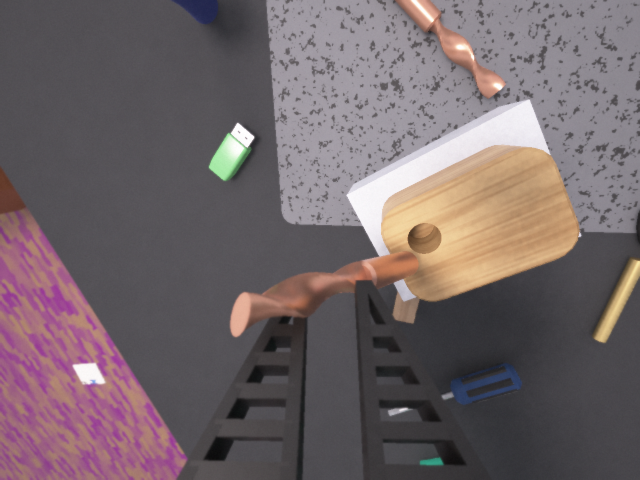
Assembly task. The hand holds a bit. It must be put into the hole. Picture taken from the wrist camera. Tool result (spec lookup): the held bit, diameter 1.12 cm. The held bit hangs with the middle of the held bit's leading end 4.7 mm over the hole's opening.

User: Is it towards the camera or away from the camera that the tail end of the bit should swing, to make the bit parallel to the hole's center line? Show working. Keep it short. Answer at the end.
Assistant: Leading end at (406, 263)
50 mm back along its center line: (345, 282)
If it were straight, that would be at (417, 330)
The difference has a component of 49.5 px towards the camera
At about 2.99 px/mm, that's 49.5 / 2.99 = 16.6 mm
Its tail end leans asin(16.6 / 50) = 19° that way, so its leading end points away from the camera
Answer: Away
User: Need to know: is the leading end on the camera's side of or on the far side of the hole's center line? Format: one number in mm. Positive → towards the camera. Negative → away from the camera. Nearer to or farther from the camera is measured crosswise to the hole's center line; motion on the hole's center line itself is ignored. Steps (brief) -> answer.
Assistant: Leading end at (406, 263), hole at (424, 238)
Gap along the axis ≈ 4.7 mm
Pushed straight in, it lands at (406, 259)
Its miss has a component of 16.4 px away from the camera
Scale that way ≈ 2.1 px/mm
Offset = 16.4 / 2.1 = 7.8 mm
Answer: -7.8
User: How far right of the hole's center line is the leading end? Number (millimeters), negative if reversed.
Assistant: -9.7
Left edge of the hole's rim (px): (407, 242)
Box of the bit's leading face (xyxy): [397, 253, 416, 273]
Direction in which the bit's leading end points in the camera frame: [0.61, -0.06, 0.79]
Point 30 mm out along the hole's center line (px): (434, 265)
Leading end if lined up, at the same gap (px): (425, 242)
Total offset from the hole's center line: 12.5 mm
